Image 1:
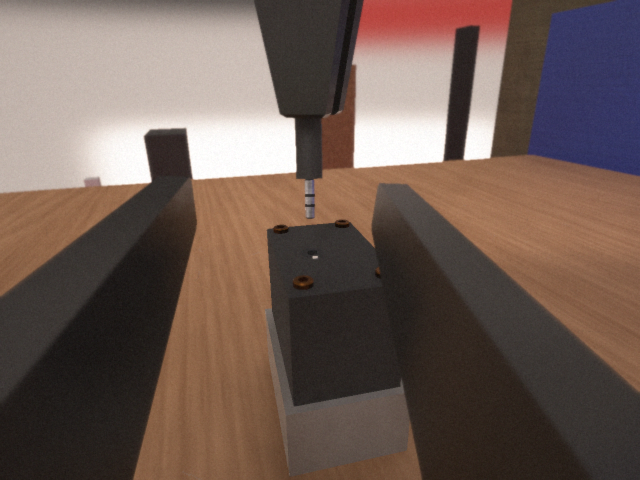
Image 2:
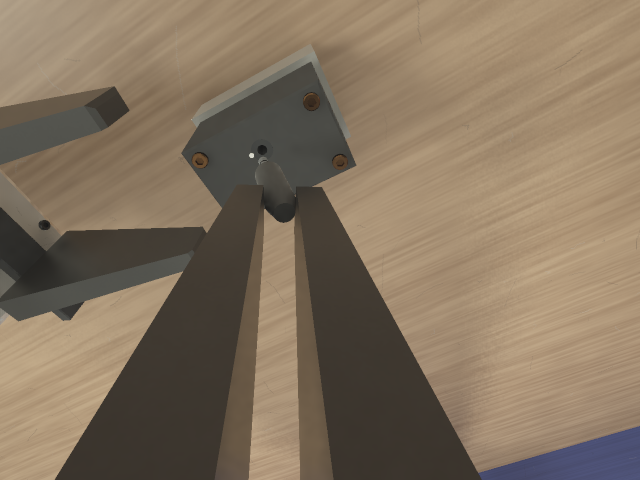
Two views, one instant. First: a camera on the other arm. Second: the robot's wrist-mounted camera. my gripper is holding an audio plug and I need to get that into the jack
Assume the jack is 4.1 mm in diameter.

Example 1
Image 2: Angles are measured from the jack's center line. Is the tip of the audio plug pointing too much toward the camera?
No
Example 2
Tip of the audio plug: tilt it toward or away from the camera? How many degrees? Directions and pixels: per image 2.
Toward, 5°
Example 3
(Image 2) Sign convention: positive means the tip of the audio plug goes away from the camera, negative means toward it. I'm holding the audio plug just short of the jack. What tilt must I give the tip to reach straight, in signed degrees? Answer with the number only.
-5
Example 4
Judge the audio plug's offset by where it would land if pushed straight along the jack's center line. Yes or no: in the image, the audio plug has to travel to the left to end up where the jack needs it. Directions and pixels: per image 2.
Yes
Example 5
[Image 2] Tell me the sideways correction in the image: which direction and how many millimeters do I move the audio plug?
Left, 0.8 mm
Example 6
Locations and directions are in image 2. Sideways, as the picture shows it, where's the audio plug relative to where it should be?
Too far right
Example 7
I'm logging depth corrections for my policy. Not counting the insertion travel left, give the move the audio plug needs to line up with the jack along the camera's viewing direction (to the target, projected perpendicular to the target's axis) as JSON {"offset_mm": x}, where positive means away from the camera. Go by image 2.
{"offset_mm": 0.8}
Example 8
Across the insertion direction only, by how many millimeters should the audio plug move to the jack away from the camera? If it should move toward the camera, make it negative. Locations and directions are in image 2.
+0.8 mm
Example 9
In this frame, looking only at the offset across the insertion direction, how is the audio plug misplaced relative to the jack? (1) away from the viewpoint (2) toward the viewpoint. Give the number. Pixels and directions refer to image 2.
2
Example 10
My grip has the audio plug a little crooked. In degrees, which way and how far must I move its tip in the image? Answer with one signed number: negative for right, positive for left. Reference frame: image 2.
-10°
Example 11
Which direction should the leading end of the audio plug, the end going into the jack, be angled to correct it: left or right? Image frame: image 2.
right
